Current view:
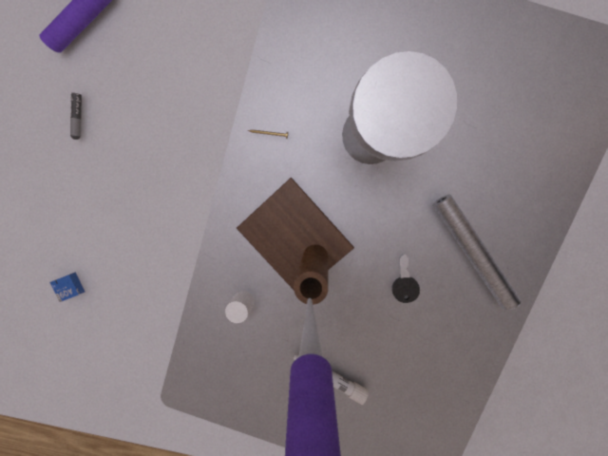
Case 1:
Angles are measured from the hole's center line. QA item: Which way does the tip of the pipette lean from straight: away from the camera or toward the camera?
The tip leans 7.1° toward the camera.
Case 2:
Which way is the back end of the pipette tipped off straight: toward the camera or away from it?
The back end is tipped away from the camera.
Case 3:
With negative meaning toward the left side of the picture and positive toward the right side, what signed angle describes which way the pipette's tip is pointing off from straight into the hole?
-4.7°
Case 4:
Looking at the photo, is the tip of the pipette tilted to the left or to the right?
To the left.
